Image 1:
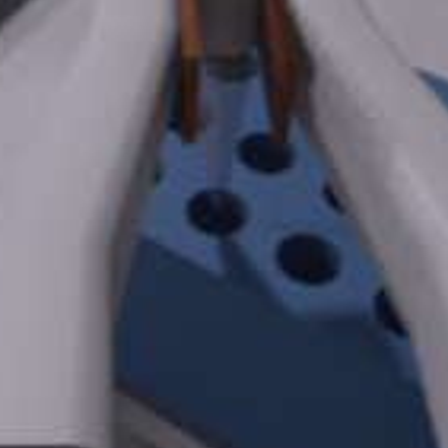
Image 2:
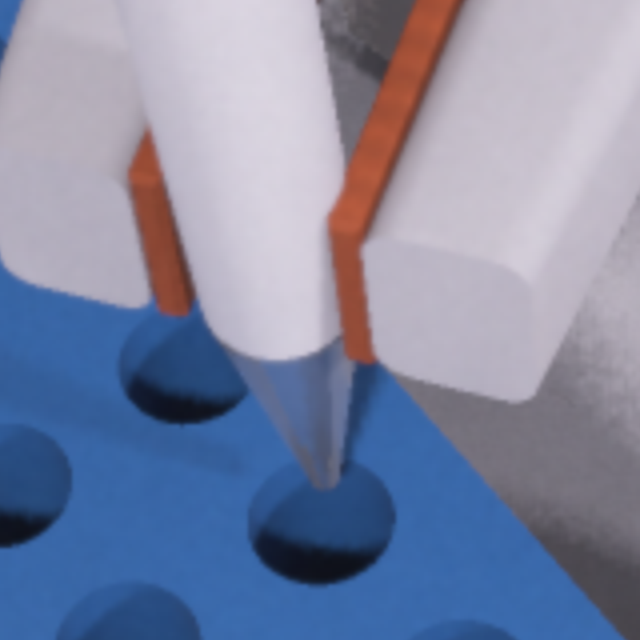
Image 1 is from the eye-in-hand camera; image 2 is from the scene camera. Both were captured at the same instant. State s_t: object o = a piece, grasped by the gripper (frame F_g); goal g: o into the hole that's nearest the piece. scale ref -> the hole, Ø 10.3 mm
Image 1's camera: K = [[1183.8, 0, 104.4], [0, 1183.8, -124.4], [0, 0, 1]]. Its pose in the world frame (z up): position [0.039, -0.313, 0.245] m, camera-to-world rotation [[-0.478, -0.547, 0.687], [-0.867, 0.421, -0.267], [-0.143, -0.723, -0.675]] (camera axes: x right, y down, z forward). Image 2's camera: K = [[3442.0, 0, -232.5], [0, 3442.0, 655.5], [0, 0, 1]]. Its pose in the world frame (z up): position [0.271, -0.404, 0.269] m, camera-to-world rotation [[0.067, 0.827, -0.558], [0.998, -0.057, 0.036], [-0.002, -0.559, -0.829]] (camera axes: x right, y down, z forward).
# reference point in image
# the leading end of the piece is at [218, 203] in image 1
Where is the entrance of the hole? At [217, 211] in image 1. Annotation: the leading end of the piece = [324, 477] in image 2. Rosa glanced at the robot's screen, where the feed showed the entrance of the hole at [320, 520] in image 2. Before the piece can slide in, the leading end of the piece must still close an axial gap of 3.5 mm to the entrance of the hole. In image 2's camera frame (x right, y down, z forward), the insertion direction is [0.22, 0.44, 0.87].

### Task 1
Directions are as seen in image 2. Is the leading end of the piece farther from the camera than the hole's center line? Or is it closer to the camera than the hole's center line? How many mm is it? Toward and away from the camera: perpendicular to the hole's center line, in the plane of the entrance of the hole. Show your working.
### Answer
Image 2: tip at [324, 477], hole at [320, 520]
Image 1: tip at [218, 203], hole at [217, 211]
Let g be the gap along the axis, d the offset away from image 2's camera, and s the offset to the right in image 2
s ≈ 0.7 mm
In image 2 it looks 2.9 mm out along the axis: 0.48 g + 0.88 d = 2.9
In image 1 it looks 1.3 mm out along the axis: 0.68 g - 0.6 d - 0.41 s = 1.3
Solving: g = 3.5 mm, d = 1.4 mm
So: Farther, 1.4 mm
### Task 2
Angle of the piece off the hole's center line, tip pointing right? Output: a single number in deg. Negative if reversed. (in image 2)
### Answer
2
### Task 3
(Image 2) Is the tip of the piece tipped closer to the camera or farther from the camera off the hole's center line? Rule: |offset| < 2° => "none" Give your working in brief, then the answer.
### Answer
If it were straight, the piece would be seen about 29° from end-on
It's seen about 23° from end-on
Its tail end leans 29 - 23 = 6° closer to the camera, so its tip points farther from the camera
So: Farther
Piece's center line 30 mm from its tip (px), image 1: [222, 43]
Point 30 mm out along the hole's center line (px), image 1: [227, 68]
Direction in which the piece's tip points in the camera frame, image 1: [0.02, 0.91, 0.42]
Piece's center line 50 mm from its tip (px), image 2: [247, 137]
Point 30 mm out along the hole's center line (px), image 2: [284, 292]
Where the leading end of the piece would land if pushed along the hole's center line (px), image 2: [328, 501]
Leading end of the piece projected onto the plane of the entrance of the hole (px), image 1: [217, 219]
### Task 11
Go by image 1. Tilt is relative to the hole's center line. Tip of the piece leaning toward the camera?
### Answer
Yes
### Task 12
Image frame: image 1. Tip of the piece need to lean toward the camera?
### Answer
No
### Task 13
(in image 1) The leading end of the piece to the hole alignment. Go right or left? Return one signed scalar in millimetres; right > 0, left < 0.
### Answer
-0.2
